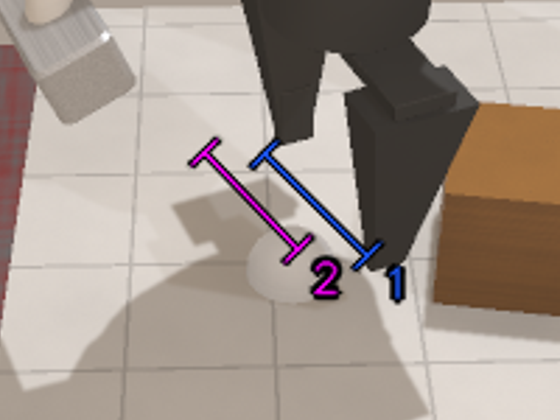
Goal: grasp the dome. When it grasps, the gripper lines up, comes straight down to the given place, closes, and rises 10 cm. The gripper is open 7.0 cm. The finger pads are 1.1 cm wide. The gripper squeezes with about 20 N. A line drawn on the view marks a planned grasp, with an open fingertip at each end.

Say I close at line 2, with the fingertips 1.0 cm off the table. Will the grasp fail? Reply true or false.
true
